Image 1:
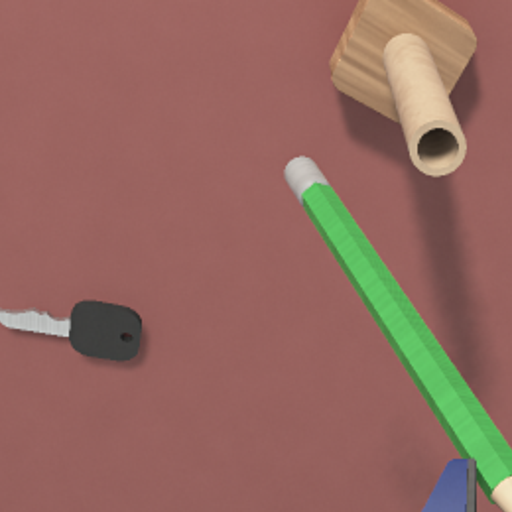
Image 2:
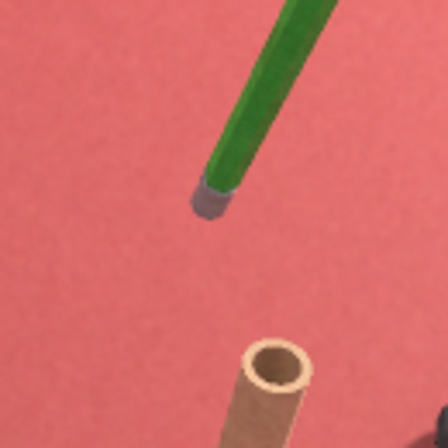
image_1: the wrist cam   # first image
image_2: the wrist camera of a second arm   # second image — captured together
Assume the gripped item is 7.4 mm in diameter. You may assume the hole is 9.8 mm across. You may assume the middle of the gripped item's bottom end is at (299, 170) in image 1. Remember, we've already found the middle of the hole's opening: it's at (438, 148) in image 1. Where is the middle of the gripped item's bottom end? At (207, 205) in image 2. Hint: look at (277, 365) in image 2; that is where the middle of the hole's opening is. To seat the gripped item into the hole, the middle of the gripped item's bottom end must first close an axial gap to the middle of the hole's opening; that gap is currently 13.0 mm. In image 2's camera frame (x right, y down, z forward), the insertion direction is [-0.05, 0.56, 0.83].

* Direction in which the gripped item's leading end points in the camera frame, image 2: [-0.12, 0.30, 0.95]
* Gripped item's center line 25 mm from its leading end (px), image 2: (242, 137)
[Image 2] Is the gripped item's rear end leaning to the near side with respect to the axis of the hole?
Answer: Yes
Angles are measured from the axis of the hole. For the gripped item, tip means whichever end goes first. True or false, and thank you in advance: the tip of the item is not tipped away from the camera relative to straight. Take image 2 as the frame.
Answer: False
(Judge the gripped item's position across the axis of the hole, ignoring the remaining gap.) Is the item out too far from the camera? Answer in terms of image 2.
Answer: Yes
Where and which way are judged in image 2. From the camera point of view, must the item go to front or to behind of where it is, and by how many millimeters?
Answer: To front, 24 mm
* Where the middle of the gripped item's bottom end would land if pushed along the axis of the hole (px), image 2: (196, 252)
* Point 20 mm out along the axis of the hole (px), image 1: (452, 190)
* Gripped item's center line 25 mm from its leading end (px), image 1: (341, 234)
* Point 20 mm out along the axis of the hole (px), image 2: (299, 295)
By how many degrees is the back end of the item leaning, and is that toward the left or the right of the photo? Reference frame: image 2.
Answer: 8.5°, toward the right.
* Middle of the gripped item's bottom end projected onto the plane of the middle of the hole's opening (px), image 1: (296, 143)
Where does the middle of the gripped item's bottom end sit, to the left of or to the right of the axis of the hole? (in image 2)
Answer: Left
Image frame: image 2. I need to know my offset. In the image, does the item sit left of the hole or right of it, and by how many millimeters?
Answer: Left of it, 21 mm
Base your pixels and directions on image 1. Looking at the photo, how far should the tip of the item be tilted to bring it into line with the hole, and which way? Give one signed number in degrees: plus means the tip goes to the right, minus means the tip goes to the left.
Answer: 15.2°
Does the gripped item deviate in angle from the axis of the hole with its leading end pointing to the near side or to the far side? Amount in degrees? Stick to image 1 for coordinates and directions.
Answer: Near side, 6.7 degrees
